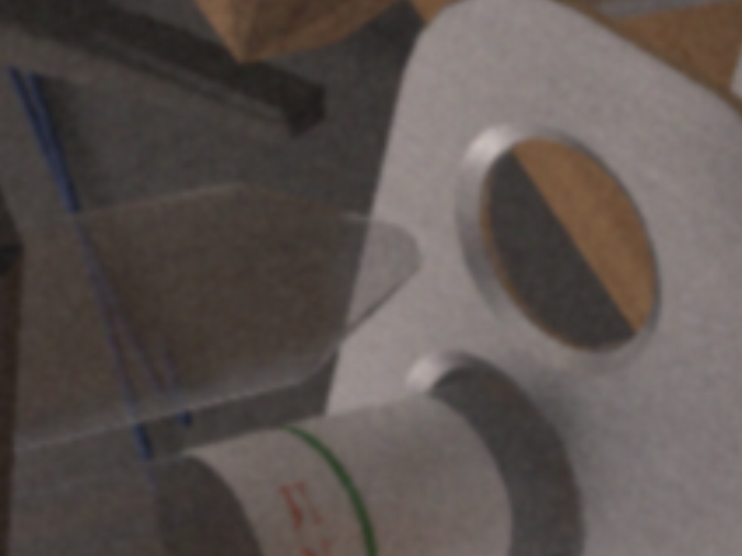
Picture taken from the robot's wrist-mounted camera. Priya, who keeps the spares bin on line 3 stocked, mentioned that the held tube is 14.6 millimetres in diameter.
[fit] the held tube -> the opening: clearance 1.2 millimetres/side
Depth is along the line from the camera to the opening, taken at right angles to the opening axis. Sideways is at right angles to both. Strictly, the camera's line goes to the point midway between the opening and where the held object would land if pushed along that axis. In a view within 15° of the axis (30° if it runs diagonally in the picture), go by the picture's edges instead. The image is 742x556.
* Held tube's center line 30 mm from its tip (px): (58, 326)
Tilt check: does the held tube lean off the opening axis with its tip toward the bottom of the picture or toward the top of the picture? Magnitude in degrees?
0°
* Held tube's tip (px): (403, 250)
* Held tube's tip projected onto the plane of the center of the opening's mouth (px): (566, 213)
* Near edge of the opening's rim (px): (630, 229)
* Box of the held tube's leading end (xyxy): [386, 226, 421, 274]
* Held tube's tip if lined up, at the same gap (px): (389, 284)
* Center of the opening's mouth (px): (550, 246)
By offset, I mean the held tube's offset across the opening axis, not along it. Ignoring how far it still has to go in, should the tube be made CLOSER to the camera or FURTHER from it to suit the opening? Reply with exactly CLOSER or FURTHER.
FURTHER
